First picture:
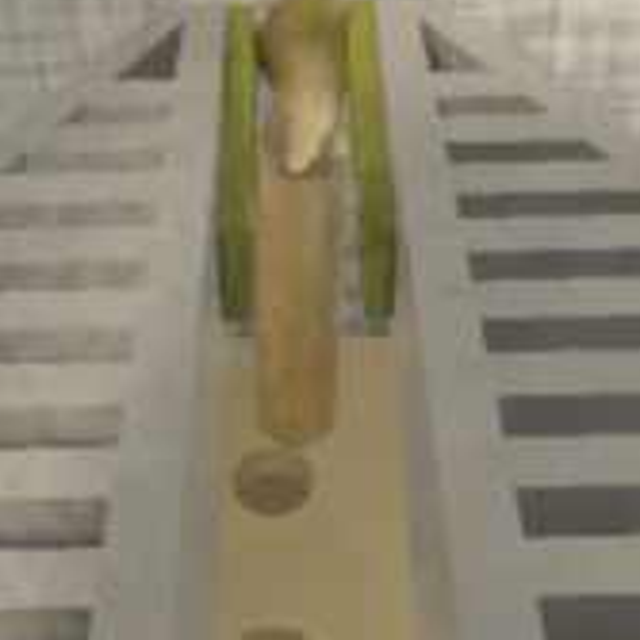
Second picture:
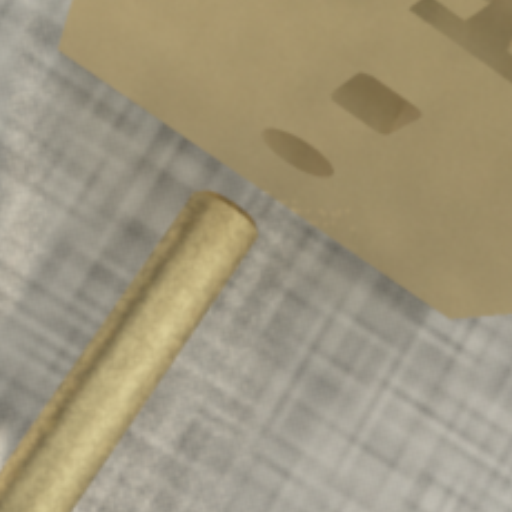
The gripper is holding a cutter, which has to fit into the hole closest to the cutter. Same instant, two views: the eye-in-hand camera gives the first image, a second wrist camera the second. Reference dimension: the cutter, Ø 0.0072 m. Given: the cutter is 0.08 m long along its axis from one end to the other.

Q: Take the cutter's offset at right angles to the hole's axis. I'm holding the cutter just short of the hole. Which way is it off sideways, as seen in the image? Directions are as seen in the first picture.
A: Right.
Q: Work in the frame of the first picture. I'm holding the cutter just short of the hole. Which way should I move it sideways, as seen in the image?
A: Left.
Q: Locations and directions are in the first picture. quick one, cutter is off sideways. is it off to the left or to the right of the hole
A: to the right
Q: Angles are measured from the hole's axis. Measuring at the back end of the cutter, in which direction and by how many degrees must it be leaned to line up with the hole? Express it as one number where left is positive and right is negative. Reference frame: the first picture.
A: +1.6°
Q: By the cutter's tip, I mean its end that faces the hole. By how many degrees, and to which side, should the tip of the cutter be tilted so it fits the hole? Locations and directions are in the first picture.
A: 1.6° to the right
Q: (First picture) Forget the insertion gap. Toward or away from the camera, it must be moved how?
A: Toward the camera
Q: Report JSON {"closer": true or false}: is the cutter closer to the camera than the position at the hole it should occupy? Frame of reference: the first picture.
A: {"closer": false}
